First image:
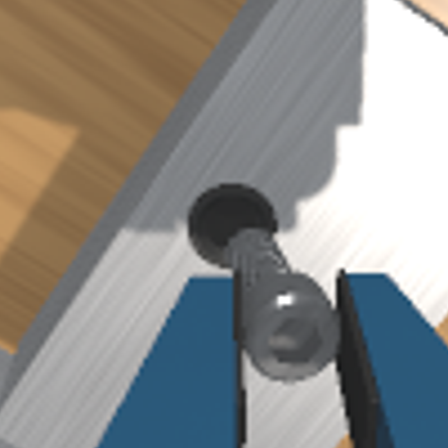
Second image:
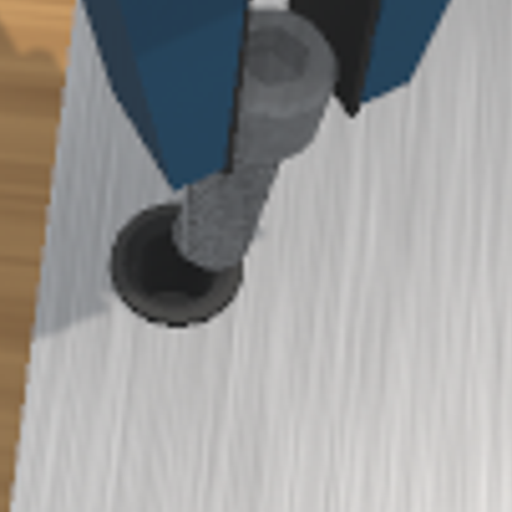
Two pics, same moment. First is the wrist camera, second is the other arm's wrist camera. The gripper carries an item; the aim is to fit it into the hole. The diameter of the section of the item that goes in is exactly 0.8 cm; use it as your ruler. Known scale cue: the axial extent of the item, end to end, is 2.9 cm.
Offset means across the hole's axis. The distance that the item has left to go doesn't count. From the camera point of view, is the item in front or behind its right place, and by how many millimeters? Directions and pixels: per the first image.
Behind, 1.7 mm
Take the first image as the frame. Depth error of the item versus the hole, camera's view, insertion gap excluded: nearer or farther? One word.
farther
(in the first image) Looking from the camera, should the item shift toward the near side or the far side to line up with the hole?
Near side
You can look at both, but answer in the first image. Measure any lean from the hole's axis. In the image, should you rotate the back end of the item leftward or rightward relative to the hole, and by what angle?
Leftward, 9°
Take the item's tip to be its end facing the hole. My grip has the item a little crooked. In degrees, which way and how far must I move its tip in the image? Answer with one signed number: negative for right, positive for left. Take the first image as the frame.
-9°
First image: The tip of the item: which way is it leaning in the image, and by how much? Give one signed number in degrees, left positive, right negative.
9°
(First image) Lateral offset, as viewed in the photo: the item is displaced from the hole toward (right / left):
Right
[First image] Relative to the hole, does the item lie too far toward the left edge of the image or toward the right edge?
It lies too far toward the right edge.
